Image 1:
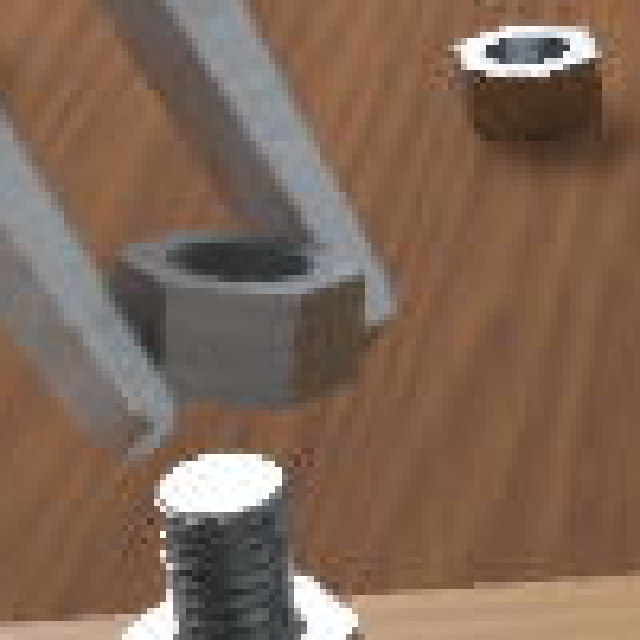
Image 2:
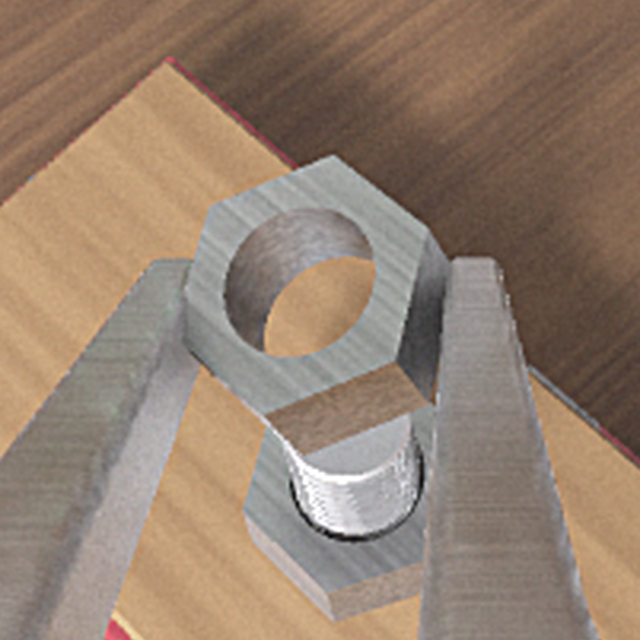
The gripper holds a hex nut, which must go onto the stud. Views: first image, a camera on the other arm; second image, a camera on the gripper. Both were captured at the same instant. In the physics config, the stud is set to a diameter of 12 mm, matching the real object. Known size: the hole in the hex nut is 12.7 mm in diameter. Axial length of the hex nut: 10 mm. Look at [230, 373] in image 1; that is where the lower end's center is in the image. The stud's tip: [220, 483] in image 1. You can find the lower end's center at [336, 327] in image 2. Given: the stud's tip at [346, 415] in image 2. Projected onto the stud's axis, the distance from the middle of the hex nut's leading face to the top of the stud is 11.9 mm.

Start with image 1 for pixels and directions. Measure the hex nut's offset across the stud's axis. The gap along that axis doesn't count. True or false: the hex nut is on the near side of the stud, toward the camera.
True
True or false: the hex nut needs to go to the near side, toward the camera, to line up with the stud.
False
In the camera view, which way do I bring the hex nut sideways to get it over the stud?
To the left
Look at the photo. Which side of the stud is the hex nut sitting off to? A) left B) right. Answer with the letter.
B
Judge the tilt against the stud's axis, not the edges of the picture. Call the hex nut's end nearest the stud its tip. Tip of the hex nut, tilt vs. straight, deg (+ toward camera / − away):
8°
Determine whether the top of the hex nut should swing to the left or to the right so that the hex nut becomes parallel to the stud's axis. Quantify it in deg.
11° left
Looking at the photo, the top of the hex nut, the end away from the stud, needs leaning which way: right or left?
left
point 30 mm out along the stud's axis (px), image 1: [184, 176]
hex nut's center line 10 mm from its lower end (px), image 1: [239, 263]
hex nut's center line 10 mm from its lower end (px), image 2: [299, 281]
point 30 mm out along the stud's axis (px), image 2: [320, 276]
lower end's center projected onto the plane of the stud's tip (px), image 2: [346, 380]
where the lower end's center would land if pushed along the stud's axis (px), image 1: [244, 493]
